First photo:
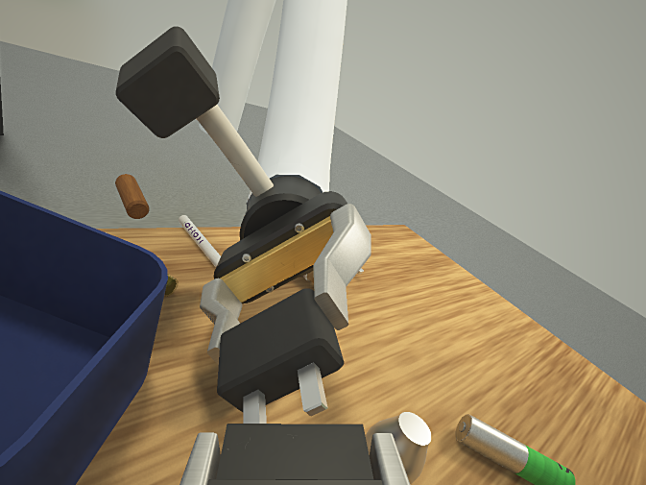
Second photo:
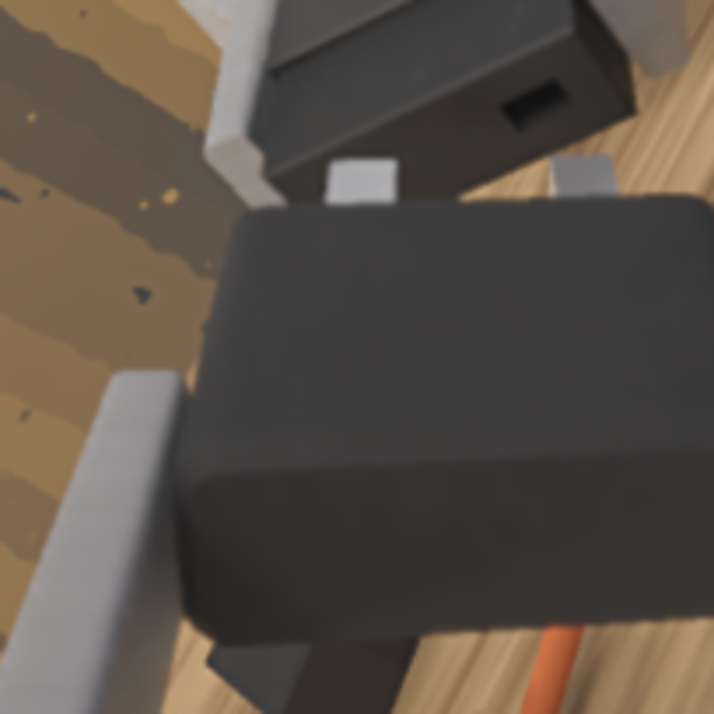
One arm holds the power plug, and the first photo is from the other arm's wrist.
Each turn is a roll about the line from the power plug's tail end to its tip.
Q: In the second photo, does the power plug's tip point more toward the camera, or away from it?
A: away
